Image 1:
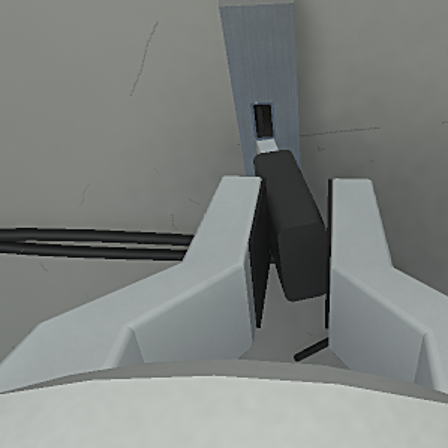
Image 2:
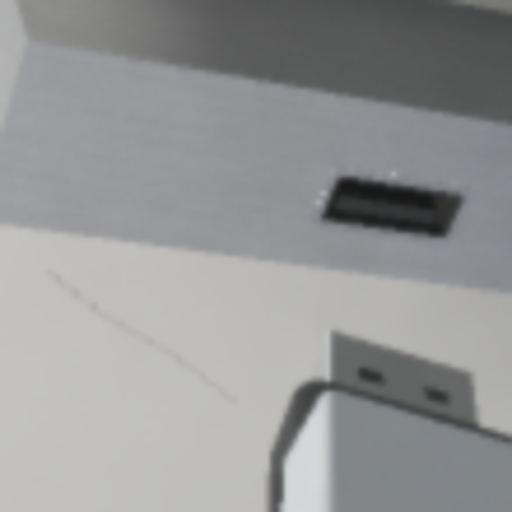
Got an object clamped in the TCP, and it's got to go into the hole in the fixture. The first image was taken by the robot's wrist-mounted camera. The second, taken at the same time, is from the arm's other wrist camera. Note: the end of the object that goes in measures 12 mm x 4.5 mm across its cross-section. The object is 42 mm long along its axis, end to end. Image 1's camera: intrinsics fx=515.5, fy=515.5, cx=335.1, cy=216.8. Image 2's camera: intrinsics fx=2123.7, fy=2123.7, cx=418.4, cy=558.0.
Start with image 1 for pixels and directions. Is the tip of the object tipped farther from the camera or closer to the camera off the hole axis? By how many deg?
Farther, 18.4 deg
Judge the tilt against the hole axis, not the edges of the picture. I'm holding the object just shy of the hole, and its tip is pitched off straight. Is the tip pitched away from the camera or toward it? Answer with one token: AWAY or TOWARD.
AWAY
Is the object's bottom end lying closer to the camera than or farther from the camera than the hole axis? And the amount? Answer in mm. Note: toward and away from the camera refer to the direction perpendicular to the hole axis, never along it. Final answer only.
Closer, 8 mm
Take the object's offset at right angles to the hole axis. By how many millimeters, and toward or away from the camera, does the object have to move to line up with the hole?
8 mm away from the camera.
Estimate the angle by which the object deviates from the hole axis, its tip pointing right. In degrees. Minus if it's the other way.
-7.2
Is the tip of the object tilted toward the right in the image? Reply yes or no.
no
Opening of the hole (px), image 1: (263, 121)
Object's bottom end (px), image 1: (267, 161)
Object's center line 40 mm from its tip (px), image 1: (302, 257)
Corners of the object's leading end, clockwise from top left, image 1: (255, 140), (274, 138), (279, 181), (261, 184)
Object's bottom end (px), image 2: (392, 374)
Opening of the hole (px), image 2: (393, 207)
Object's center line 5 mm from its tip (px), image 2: (393, 405)
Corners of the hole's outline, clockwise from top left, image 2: (338, 174), (466, 194), (445, 238), (319, 220)
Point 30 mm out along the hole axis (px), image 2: (497, 440)
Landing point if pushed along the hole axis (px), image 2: (316, 190)
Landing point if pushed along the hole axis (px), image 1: (263, 100)
